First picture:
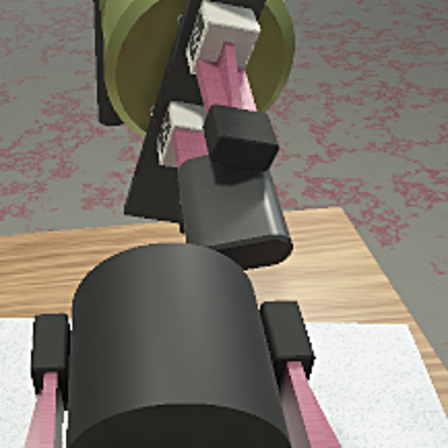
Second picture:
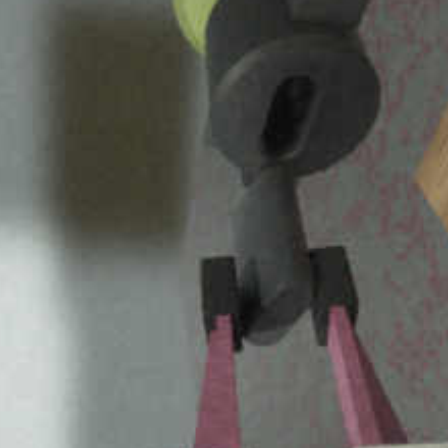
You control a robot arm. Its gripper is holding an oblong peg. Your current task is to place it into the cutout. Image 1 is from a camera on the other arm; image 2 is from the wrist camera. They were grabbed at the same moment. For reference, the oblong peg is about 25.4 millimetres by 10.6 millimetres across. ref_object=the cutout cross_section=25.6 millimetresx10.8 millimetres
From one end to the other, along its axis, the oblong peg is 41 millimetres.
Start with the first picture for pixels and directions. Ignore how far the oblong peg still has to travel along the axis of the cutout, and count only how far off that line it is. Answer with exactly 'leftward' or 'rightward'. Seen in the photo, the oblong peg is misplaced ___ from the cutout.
rightward

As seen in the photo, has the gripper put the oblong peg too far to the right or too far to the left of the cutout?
It has put it too far to the right.
